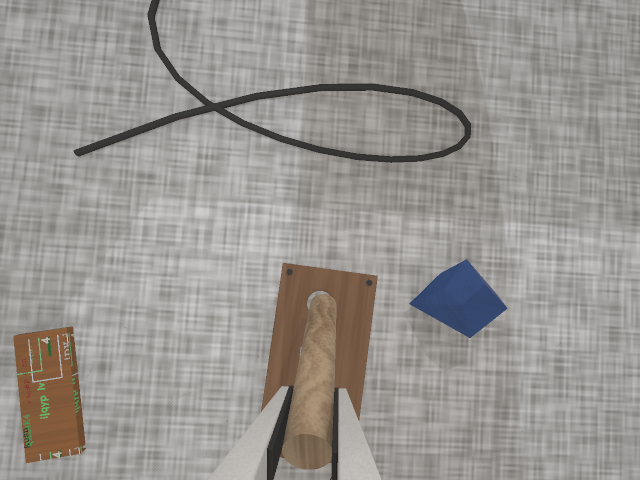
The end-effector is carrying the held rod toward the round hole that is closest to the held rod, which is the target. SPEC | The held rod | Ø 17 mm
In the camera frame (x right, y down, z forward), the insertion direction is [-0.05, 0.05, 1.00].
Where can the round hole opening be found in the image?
[320, 304]
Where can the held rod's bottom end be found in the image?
[323, 305]
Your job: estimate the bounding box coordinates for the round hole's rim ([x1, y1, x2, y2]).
[307, 291, 332, 317]
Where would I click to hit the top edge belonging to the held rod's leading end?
[322, 293]
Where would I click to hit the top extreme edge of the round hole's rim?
[320, 291]
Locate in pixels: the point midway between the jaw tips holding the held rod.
[313, 398]
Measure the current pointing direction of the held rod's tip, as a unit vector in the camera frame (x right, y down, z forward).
[0.05, -0.34, 0.94]
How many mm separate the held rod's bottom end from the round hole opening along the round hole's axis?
Hard to tell when looking along the axis: probably 0 to 17 mm. A look from the side would settle it.
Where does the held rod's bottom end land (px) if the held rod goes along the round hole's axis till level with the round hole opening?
[322, 303]
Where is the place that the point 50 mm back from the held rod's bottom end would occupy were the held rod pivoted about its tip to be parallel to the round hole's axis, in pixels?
[327, 323]
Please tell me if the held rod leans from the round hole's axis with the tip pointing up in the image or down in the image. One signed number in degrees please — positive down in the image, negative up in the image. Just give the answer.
-22
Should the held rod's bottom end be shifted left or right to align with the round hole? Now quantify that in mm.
Left, 1.7 mm
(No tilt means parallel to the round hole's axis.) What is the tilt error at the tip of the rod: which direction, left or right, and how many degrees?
Right, 6°
